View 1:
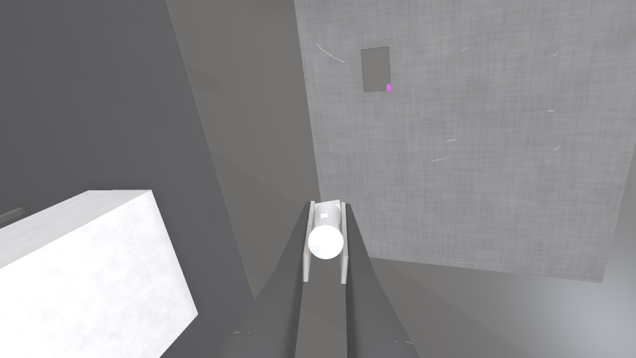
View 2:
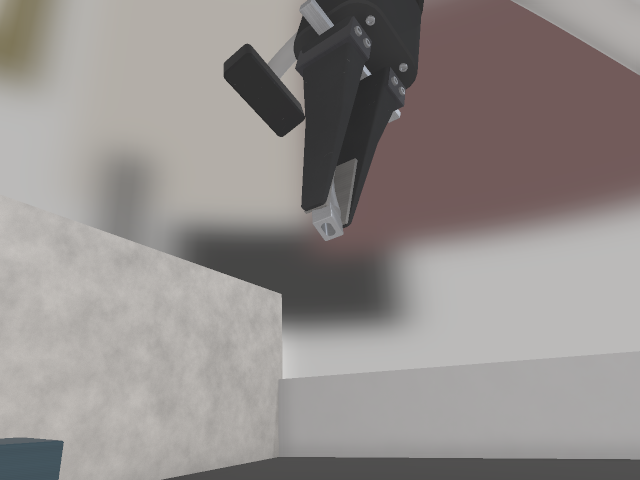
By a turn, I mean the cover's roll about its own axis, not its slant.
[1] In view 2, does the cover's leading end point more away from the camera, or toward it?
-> toward

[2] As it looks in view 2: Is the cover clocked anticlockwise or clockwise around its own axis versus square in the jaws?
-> clockwise
